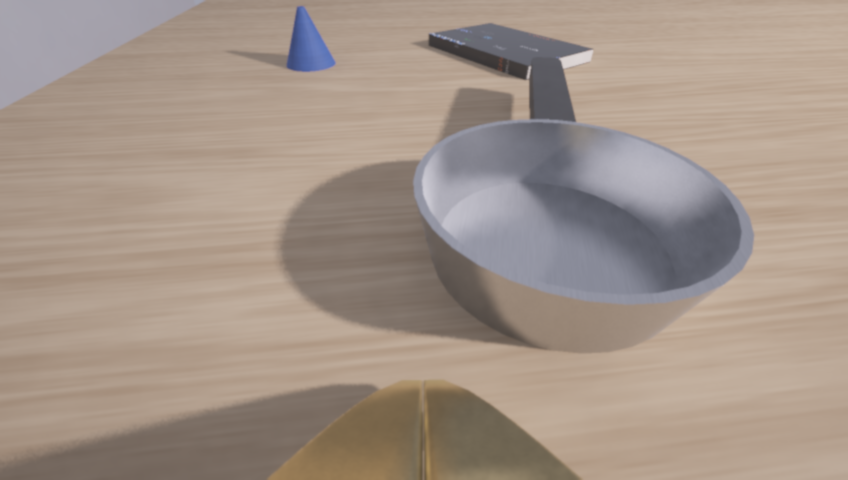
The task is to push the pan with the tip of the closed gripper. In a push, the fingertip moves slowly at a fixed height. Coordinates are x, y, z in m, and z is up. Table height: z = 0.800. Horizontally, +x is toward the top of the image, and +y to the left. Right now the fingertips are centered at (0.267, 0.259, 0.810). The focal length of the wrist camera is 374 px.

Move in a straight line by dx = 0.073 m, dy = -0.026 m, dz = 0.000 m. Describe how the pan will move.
It slides, and turns clockwise by about 10° (seen from above).

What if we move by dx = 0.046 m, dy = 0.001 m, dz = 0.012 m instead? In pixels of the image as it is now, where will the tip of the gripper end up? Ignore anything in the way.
(419, 251)

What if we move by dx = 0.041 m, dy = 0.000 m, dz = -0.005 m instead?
(423, 293)
